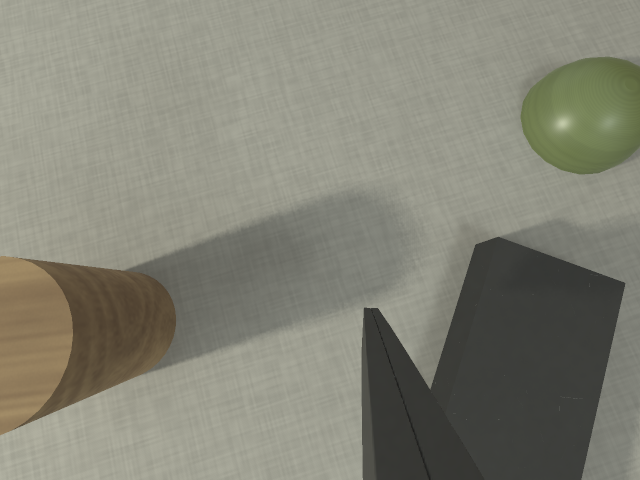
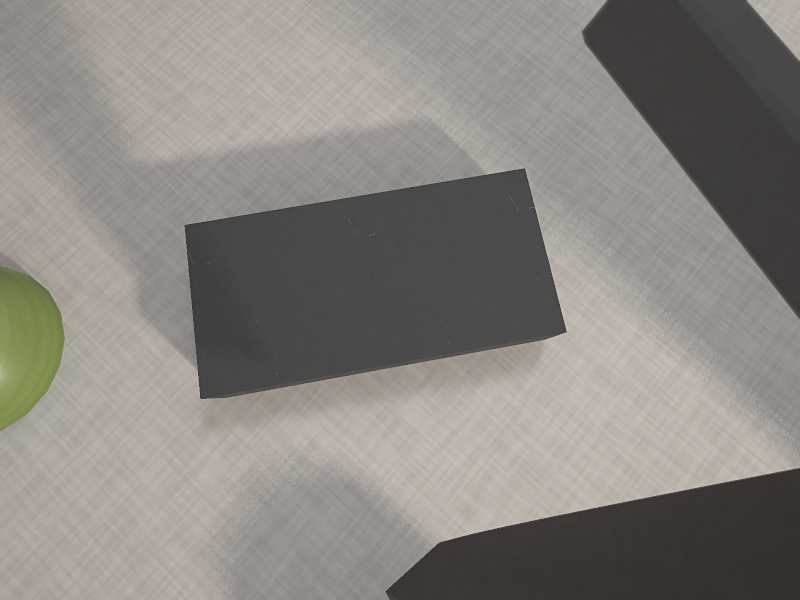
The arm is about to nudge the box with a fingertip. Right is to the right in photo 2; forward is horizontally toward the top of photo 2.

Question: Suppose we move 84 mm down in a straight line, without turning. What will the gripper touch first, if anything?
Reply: The table
